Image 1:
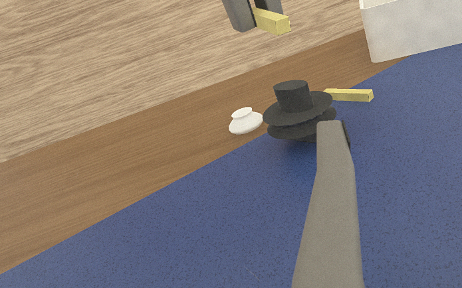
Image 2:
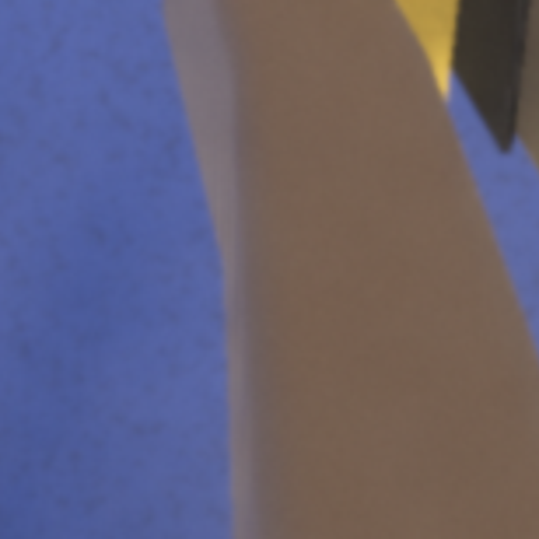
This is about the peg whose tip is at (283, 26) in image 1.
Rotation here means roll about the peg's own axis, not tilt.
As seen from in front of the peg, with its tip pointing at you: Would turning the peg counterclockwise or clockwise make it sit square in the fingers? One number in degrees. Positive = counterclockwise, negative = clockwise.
5
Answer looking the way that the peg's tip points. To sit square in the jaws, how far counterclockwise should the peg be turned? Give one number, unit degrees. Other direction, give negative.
-5
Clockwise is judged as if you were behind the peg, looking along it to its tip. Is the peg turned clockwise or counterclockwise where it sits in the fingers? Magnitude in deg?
Counterclockwise, 5 degrees
